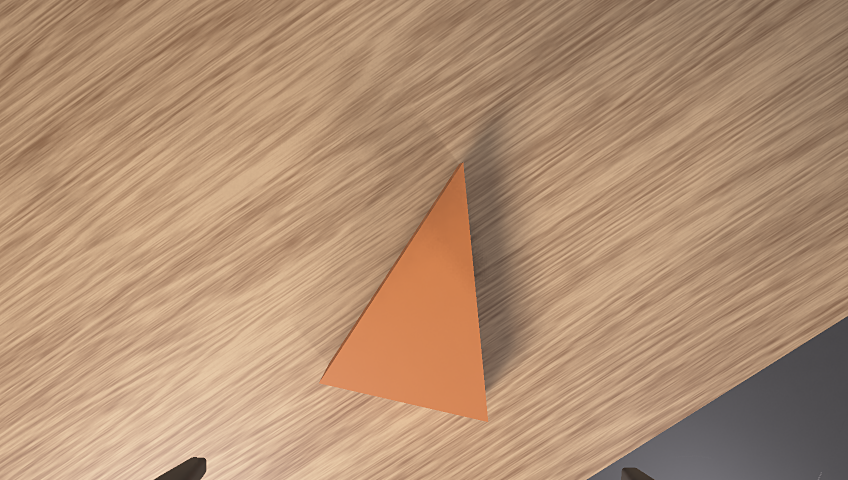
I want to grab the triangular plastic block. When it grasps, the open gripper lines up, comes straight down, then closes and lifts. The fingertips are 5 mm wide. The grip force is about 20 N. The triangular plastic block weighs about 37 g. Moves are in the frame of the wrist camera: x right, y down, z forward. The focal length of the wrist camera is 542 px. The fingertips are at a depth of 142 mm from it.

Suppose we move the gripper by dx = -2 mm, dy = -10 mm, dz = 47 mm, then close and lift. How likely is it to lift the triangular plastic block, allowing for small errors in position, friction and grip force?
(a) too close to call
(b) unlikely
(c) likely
a

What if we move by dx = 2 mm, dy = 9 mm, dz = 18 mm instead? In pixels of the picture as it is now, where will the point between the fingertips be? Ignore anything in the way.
[423, 473]
